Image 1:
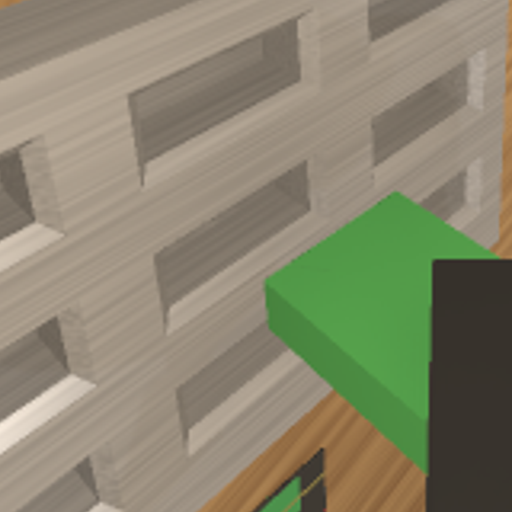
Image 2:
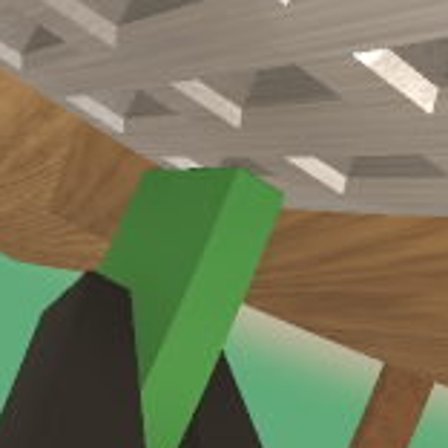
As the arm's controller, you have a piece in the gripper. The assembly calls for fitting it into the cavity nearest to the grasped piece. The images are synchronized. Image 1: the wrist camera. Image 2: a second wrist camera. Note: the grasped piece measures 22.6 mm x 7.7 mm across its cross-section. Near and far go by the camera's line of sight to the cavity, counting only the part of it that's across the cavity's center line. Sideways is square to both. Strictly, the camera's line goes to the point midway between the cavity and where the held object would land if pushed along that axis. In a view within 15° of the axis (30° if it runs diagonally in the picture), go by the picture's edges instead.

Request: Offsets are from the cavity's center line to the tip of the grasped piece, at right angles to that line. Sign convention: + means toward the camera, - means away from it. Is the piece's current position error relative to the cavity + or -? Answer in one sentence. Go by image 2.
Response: The error is -.
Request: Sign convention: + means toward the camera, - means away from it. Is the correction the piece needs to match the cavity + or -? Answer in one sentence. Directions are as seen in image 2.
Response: The correction is +.
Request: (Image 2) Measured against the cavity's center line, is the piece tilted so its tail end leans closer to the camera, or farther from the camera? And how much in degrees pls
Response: 2° closer
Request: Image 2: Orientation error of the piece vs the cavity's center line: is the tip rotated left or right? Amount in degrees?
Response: 1° left
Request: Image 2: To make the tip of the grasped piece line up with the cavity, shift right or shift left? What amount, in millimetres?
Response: 2.3 mm right
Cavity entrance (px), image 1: [250, 236]
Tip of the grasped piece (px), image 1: [334, 254]
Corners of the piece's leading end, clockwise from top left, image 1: [262, 279], [395, 189], [395, 233], [267, 327]
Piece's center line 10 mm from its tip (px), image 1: [387, 295]
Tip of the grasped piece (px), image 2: [210, 180]
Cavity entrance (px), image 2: [263, 100]
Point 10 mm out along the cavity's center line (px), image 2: [234, 170]
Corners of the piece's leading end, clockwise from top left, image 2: [144, 168], [239, 165], [285, 193], [186, 193]
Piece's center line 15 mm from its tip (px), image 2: [164, 286]
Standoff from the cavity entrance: 11.4 mm
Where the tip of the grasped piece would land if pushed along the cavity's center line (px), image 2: [243, 104]
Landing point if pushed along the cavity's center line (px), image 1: [279, 215]
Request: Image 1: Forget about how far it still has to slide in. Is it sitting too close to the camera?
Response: No
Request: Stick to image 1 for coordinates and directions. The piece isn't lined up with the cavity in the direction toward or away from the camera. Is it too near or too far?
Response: Too far
